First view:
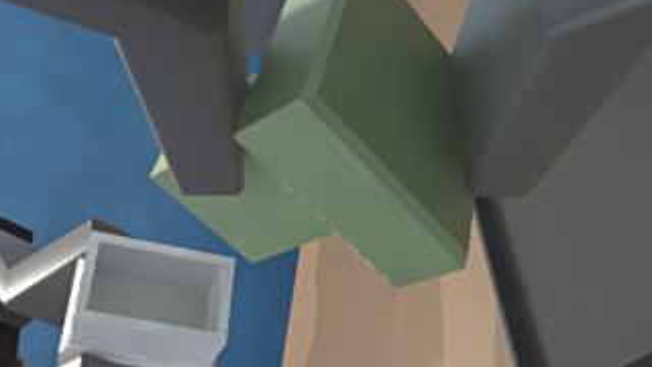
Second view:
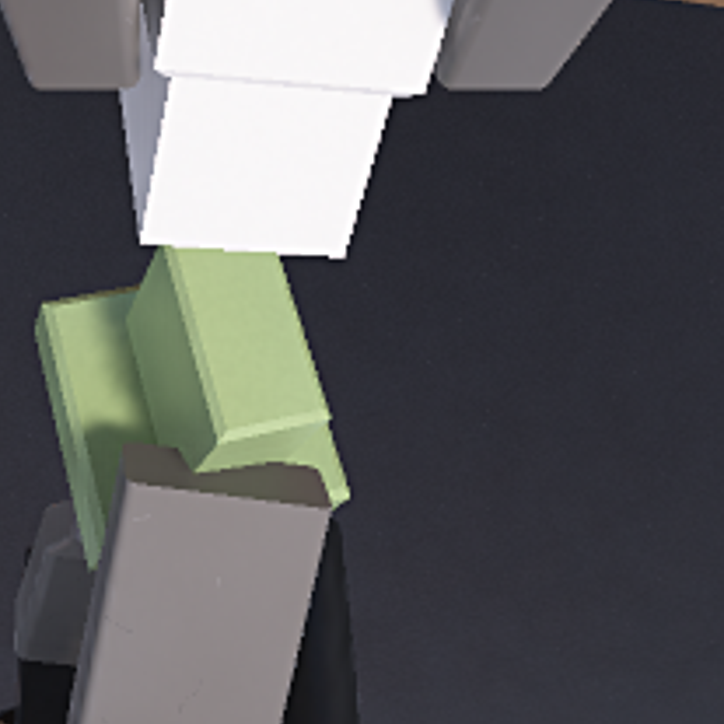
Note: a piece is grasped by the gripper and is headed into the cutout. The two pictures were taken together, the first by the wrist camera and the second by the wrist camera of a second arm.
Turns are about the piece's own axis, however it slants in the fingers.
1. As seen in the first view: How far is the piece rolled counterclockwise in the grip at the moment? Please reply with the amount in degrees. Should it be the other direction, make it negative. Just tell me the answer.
-18.9
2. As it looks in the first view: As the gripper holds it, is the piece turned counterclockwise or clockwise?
Clockwise
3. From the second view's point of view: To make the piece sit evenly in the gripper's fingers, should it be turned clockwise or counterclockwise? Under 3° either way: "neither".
Clockwise
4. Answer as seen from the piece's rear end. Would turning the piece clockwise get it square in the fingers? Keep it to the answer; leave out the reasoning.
No
